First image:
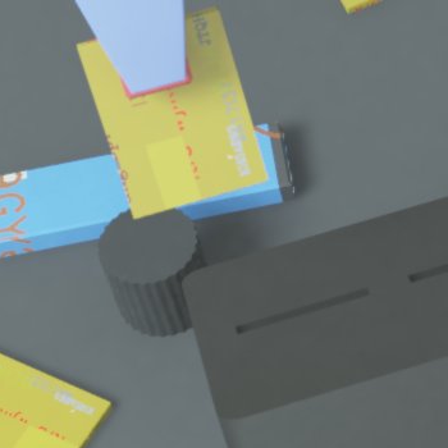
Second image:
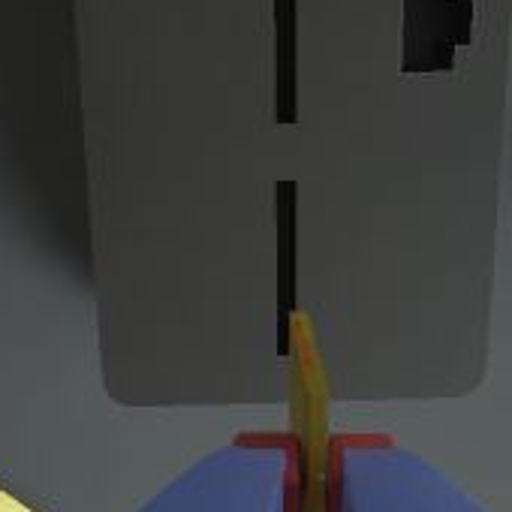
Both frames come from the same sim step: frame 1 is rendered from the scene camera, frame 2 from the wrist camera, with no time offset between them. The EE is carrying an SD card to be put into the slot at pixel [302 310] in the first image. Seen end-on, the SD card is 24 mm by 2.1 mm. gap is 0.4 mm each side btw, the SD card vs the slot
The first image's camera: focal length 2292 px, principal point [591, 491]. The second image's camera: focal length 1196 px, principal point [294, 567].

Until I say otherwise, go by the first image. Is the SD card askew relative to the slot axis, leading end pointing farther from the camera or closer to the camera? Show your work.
Leading end at [201, 198]
20 mm back along its center line: [168, 92]
If it were straight, that would be at [168, 93]
The difference has a component of 1.3 px farther from the camera
At about 2.33 px/mm, that's 1.3 / 2.33 = 0.6 mm
Its rear end leans asin(0.6 / 20) = 2° that way, so its leading end points closer to the camera
Answer: closer
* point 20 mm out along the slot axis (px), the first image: [274, 213]
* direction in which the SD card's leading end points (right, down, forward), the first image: [0.18, 0.82, 0.55]
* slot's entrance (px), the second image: [286, 270]
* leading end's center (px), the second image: [297, 404]
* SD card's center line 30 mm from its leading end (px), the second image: [315, 495]
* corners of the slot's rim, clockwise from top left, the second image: [276, 181], [296, 180], [296, 355], [277, 355]
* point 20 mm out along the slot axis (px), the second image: [299, 304]
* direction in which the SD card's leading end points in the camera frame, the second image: [-0.06, -0.44, 0.90]
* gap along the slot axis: 26.3 mm
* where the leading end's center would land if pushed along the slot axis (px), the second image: [281, 348]
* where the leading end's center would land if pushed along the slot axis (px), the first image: [241, 326]
